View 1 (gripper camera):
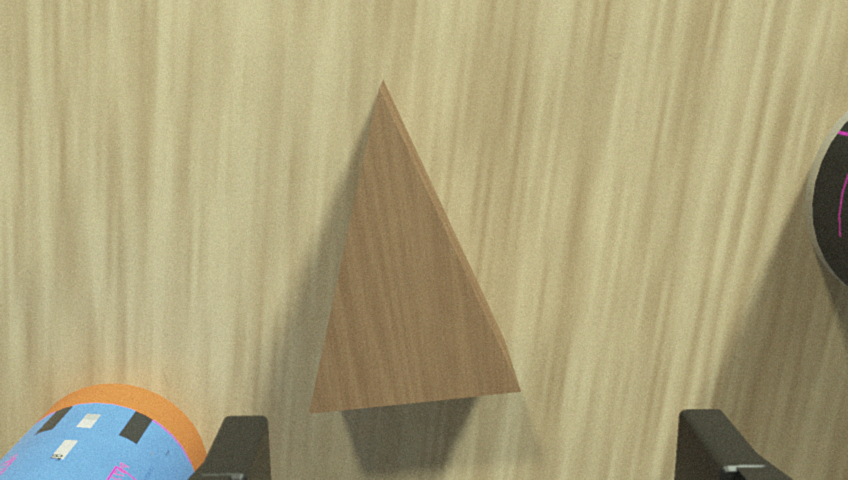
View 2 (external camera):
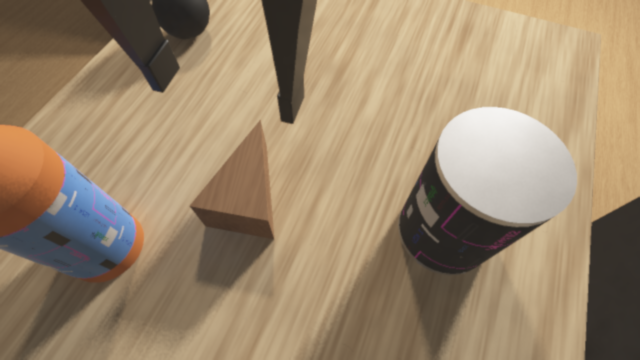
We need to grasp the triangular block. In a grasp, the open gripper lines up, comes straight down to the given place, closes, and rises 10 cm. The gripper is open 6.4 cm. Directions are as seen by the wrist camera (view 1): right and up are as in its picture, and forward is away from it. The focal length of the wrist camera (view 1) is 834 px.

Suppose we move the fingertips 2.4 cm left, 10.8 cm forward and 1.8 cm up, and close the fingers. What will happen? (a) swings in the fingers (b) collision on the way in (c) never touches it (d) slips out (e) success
b

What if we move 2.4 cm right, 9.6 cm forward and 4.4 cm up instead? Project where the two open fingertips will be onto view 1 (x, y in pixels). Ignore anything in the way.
(424, 212) and (657, 209)

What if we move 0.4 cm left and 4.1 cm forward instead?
(288, 416) and (596, 411)
